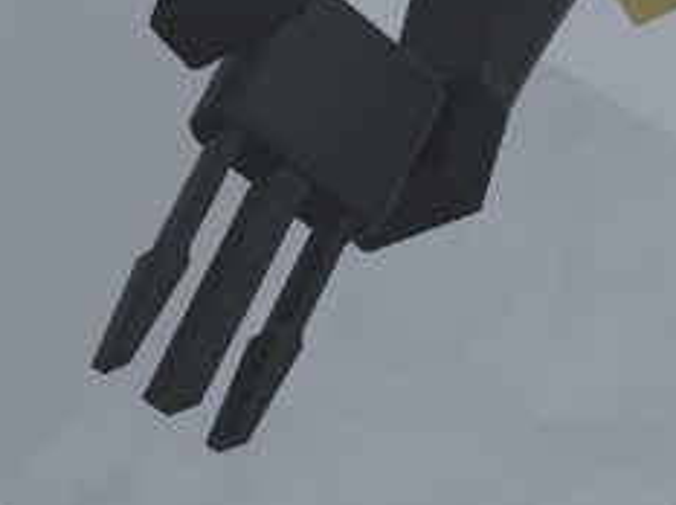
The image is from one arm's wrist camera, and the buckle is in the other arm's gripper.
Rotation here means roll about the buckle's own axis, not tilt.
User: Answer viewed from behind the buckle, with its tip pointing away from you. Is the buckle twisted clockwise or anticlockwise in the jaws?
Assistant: Clockwise
